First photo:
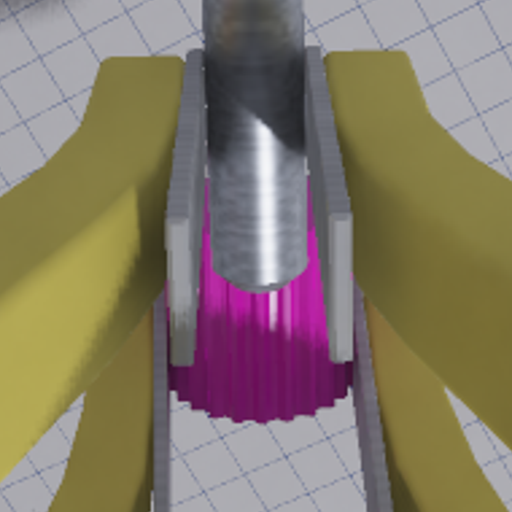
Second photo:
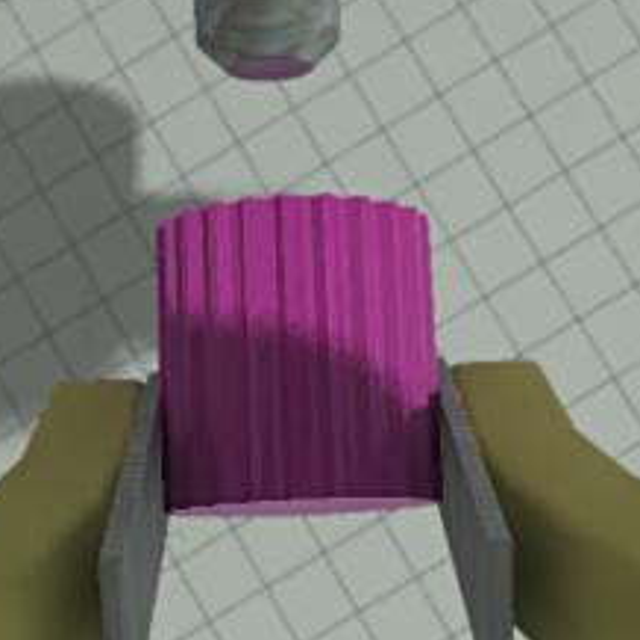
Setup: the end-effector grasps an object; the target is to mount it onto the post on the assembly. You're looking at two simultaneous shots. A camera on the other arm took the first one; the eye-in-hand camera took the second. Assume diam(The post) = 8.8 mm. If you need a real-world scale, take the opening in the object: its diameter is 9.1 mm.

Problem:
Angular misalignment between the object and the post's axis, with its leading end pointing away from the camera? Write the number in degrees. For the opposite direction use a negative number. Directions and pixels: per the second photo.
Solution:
+3
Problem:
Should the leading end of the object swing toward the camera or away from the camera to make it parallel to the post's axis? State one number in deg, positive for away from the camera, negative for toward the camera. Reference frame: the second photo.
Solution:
-3
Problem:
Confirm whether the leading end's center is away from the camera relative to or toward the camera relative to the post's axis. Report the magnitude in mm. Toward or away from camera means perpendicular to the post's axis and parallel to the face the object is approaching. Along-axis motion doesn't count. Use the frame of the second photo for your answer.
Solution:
away, 28.0 mm
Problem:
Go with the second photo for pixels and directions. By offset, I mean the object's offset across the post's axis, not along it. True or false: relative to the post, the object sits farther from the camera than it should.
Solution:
True
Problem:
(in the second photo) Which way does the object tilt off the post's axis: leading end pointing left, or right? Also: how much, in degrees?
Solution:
0°
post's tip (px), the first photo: [260, 279]
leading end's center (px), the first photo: [257, 201]
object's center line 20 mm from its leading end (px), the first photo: [260, 367]
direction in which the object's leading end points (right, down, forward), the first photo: [-0.02, -0.97, -0.24]
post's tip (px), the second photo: [269, 69]
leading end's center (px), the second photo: [293, 228]
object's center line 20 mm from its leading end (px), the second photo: [303, 489]
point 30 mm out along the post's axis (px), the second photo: [293, 579]
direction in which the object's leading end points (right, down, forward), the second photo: [-0.04, -0.98, 0.17]
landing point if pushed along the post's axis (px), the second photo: [290, 173]
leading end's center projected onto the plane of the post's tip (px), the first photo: [256, 165]
